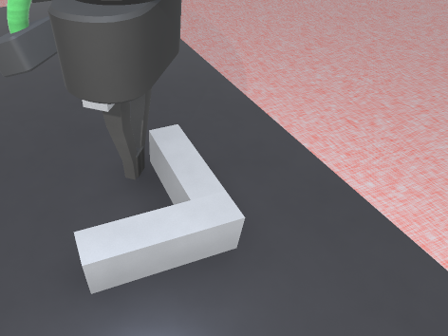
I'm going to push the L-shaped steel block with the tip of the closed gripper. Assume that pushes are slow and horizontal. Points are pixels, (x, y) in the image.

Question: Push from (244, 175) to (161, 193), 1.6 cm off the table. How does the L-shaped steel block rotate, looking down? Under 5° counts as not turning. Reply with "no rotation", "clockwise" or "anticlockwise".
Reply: anticlockwise
